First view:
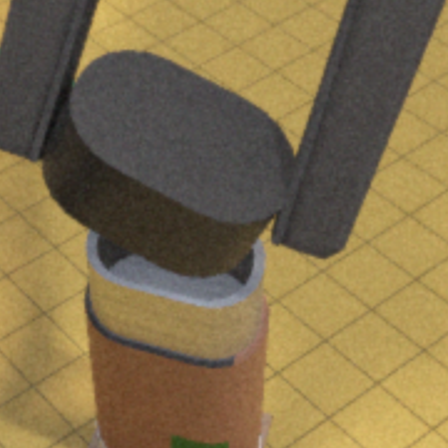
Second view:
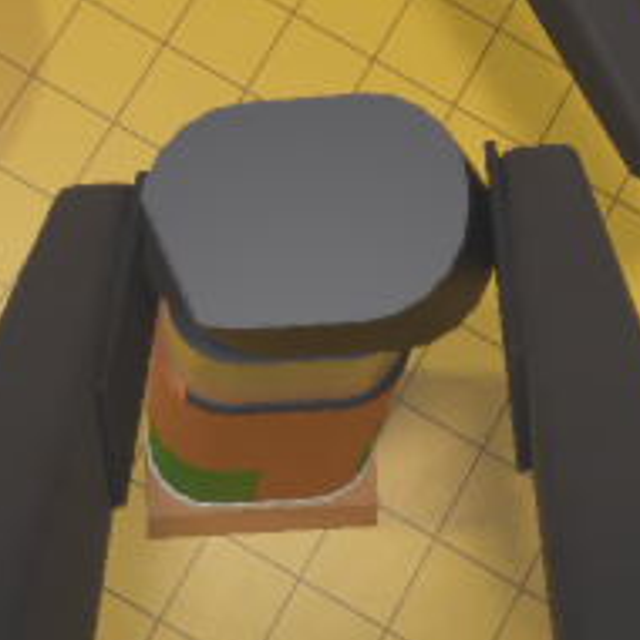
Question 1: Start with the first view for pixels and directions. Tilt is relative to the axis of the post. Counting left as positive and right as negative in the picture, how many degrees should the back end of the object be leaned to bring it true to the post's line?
20°
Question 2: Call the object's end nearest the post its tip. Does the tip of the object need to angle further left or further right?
Further right
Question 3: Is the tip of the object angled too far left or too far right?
Too far left
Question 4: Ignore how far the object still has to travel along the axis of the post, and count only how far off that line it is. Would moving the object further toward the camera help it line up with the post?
Yes
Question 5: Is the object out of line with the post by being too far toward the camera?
No
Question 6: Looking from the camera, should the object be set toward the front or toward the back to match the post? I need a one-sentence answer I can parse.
It should be set toward the front.
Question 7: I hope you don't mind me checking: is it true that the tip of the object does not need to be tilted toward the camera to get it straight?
No
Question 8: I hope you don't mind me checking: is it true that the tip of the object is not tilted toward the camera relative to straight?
Yes
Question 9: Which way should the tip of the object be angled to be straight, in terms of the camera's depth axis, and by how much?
Toward the camera, 2°
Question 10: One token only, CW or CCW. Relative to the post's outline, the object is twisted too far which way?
CW
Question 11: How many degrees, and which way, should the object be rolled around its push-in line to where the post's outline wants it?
4° counterclockwise.
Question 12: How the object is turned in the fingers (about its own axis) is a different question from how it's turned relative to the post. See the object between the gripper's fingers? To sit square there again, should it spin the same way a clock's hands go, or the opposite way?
It should spin the opposite way to a clock's hands, by 4°.
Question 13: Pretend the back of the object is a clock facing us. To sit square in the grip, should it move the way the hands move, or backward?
It should move backward, 4°.
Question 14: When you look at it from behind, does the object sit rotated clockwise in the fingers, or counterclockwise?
clockwise
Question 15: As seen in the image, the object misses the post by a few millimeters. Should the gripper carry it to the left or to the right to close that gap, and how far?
To the right, 3.1 mm
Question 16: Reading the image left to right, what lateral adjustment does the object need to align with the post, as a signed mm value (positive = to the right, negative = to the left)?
+3.1 mm
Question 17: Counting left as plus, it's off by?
3.1 mm
